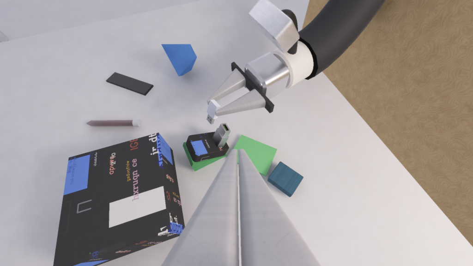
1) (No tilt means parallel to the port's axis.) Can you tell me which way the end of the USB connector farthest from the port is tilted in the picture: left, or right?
Left
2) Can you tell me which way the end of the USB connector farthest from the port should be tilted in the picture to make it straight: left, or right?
Right
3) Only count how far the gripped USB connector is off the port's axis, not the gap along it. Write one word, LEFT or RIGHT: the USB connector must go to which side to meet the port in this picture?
RIGHT
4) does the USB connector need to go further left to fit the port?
no
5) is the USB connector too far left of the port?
yes
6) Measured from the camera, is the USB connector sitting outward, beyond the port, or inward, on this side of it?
Inward
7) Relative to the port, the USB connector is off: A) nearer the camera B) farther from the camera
A
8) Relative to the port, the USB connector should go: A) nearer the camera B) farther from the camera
B
